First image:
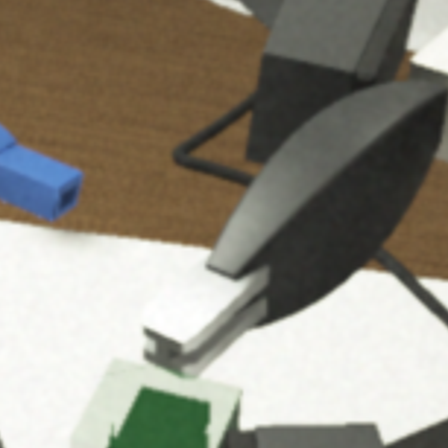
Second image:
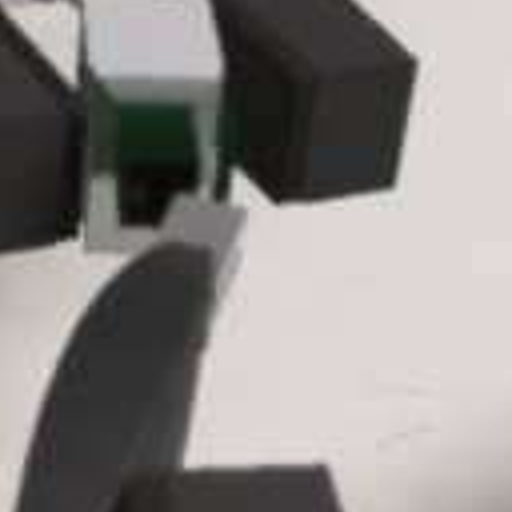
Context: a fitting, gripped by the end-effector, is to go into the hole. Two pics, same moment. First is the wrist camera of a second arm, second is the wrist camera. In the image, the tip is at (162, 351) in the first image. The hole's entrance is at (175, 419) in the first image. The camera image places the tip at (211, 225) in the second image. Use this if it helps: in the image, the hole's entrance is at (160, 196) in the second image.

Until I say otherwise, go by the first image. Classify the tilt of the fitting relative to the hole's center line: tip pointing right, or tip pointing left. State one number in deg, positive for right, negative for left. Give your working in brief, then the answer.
Tip at (162, 351)
30 mm back along its center line: (374, 162)
If it were straight, that would be at (273, 130)
The difference has a component of 103.7 px right
At about 11.81 px/mm, that's 103.7 / 11.81 = 8.8 mm
Its back end leans asin(8.8 / 30) = 17° that way, so its tip points left
=> -17
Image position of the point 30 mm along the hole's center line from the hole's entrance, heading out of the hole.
(288, 179)
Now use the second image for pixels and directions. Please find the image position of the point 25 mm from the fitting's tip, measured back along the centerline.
(107, 458)
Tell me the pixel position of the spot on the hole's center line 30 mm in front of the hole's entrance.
(199, 481)
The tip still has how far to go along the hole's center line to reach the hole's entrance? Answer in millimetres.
5.3 mm
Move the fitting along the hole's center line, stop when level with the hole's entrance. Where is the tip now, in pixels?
(204, 184)
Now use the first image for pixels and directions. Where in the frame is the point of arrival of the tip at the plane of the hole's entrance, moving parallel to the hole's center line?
(137, 399)
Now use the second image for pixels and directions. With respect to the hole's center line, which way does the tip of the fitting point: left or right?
right
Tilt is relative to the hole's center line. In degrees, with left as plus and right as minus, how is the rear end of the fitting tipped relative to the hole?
+17°
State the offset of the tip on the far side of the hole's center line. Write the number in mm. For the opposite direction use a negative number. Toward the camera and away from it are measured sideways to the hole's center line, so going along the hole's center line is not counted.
-0.4
